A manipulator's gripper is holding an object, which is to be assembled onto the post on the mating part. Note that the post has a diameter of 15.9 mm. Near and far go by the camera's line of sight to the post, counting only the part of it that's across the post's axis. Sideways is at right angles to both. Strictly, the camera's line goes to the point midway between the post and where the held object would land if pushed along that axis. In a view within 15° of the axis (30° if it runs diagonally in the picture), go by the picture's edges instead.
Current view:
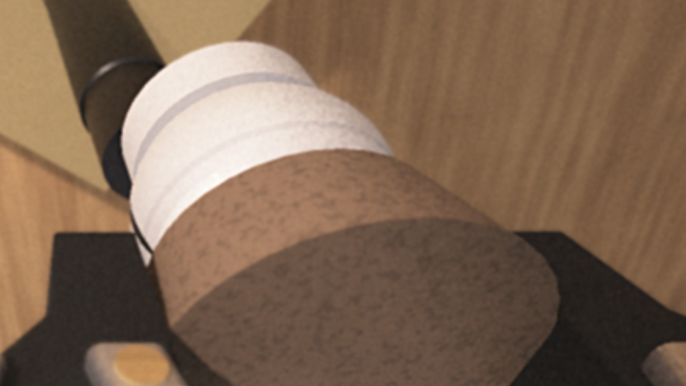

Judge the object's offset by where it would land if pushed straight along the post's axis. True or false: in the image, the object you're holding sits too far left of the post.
False

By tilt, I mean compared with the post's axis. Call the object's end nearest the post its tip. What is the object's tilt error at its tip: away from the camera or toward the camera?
The tip is off by 5° toward the camera.

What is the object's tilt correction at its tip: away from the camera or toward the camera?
The tip needs 5° away from the camera.

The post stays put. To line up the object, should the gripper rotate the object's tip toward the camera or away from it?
Rotate the tip 5° away from the camera.

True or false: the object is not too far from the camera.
True

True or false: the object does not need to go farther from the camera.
False

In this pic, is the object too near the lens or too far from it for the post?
Too near
